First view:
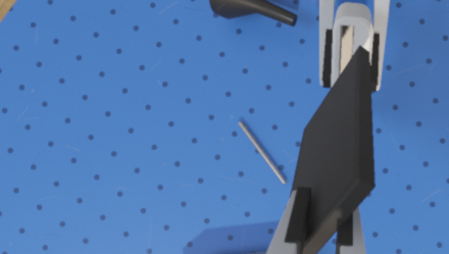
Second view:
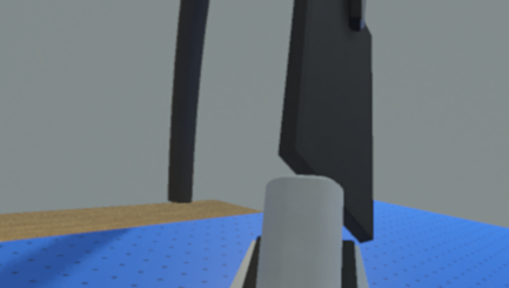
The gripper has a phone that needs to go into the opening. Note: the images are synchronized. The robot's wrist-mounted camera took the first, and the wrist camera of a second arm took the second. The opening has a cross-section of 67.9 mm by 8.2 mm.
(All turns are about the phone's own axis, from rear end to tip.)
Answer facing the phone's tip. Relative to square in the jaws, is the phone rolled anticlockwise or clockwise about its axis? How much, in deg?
30.2 degrees anticlockwise
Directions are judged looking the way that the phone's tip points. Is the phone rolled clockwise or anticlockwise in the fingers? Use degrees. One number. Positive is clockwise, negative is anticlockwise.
30.2
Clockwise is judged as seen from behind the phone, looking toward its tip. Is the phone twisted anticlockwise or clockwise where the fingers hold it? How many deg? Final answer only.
30.2 degrees clockwise
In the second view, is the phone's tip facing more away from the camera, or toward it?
Toward
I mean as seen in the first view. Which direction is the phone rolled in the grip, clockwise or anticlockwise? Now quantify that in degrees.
30.2 degrees clockwise
